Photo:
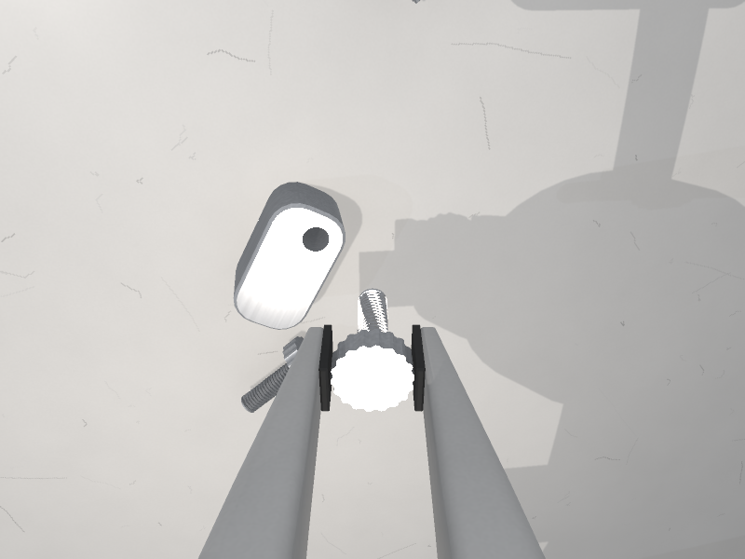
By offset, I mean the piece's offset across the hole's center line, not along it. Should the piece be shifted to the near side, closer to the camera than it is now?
Yes
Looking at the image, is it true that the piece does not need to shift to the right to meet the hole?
Yes
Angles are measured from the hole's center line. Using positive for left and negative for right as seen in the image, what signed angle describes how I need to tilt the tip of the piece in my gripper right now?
9°
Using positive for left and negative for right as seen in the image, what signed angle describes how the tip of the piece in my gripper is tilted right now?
-9°
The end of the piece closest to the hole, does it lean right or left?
It leans right.
